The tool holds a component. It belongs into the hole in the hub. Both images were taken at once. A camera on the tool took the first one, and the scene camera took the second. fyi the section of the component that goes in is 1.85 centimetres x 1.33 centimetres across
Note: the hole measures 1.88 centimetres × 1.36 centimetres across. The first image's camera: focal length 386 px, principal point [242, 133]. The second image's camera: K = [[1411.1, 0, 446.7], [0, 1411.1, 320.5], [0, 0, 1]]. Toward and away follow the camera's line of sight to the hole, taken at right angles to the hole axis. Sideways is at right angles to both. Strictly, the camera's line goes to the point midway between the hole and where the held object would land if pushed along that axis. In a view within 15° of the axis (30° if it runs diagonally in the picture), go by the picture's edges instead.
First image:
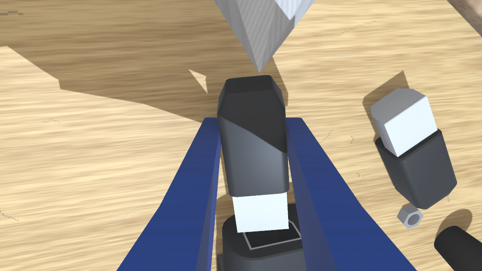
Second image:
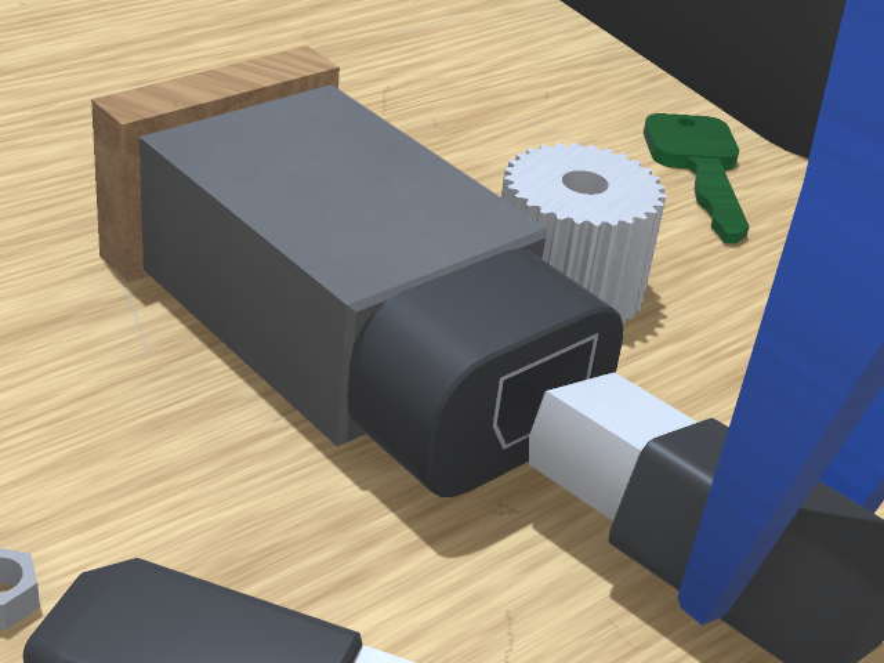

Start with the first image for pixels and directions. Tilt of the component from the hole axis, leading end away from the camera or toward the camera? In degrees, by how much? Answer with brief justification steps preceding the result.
Leading end at [262, 218]
50 mm back along its center line: [249, 96]
If it were straight, that would be at [266, 93]
The difference has a component of 2.5 px toward the camera
At about 1.16 px/mm, that's 2.5 / 1.16 = 2.2 mm
Its back end leans asin(2.2 / 50) = 3° that way, so its leading end points away from the camera
Final answer: away, 3°

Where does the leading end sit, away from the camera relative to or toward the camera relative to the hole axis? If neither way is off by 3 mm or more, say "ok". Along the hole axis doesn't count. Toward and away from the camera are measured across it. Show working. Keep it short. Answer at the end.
The first image: leading end at [262, 218], hole at [269, 230]
The second image: leading end at [566, 418], hole at [543, 394]
Let g be the gap along the axis, d the offset away from the first image's camera, and s the offset to the right in the first image
s ≈ -3.0 mm
In the first image it looks 4.1 mm out along the axis: 0.76 g + 0.66 d + 0.01 s = 4.1
In the second image it looks 0.8 mm across the axis (down is positive): 0.91 d + 0.41 s = 0.8
Solving: g = 3.5 mm, d = 2.2 mm
Final answer: ok

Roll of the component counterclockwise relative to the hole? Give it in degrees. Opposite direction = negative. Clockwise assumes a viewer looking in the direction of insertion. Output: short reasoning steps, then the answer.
Across its leading end, its midline runs from [237, 220] to [286, 216]
Matched to the hole, that would run from [238, 225] to [285, 212]
So it's rolled about 17° clockwise
Final answer: -17

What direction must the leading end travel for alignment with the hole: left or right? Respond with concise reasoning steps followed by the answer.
Leading end at [262, 218], hole at [269, 230]
Gap along the axis ≈ 3.5 mm
Pushed straight in, it lands at [262, 226]
Its miss has a component of 8.1 px left
Scale that way ≈ 2.67 px/mm
Offset = 8.1 / 2.67 = 3.0 mm
Final answer: right

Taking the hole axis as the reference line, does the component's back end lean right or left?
left

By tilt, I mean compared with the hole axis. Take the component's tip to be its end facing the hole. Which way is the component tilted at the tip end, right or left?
Right
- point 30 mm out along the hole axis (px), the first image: [273, 161]
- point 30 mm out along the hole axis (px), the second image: [691, 508]
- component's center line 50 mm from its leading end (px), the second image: [854, 602]
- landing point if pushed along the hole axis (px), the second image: [550, 406]

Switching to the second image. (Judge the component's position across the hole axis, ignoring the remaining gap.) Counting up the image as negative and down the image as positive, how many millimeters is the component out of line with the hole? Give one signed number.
+0.8 mm

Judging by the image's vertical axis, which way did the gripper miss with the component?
Down
